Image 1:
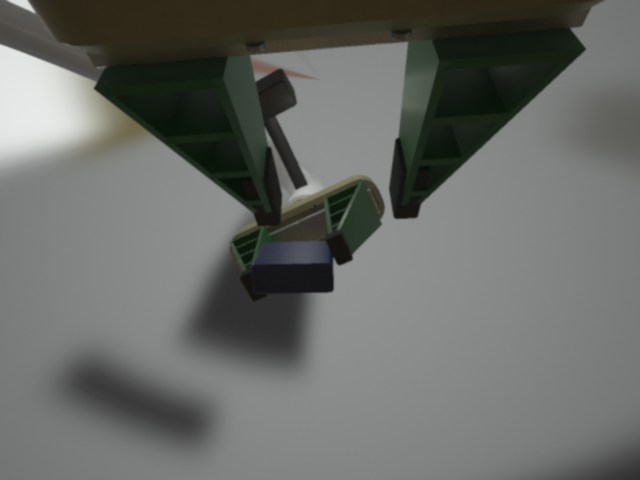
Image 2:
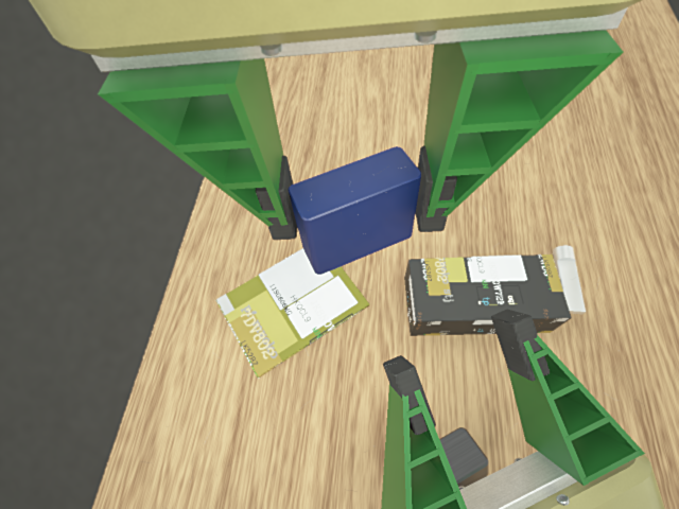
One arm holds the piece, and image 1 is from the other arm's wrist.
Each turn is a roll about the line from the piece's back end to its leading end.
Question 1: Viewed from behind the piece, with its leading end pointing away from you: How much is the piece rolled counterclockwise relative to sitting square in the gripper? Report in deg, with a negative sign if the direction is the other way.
23
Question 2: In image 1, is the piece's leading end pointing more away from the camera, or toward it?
toward
